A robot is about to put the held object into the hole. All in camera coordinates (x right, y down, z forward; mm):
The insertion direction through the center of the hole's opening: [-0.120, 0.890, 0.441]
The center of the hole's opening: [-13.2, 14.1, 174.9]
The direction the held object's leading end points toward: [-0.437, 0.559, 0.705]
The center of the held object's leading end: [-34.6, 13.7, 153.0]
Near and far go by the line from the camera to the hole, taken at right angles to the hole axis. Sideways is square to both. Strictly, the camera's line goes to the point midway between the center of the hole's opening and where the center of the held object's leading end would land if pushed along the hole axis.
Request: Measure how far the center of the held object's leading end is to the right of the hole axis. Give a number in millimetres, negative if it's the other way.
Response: -24
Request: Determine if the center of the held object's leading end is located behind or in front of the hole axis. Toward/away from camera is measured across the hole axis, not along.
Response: In front
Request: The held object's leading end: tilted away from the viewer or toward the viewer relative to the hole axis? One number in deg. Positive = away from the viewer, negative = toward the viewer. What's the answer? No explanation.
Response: 26
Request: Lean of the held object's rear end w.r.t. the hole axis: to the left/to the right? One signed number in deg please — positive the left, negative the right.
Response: -17
